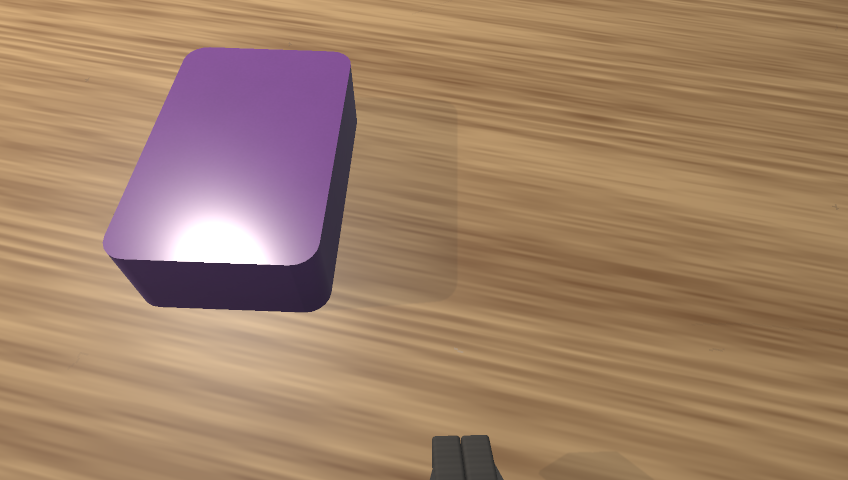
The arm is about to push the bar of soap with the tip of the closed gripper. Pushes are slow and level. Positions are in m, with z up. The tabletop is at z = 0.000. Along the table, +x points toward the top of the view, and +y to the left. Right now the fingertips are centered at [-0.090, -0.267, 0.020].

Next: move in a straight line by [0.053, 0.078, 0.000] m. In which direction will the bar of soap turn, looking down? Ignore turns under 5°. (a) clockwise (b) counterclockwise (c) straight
a

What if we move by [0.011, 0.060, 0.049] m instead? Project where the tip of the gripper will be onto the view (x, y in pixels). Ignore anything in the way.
[66, 276]
